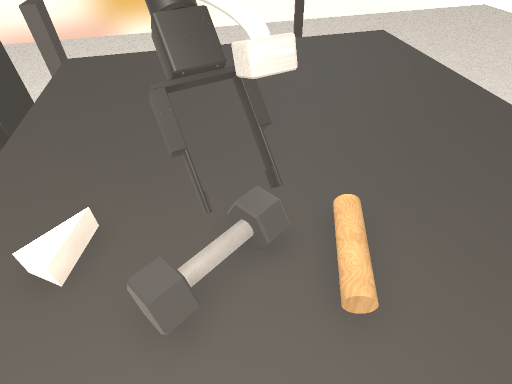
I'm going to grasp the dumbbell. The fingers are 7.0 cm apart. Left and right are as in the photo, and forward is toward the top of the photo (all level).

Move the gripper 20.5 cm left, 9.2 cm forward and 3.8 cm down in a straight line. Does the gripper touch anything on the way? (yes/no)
no
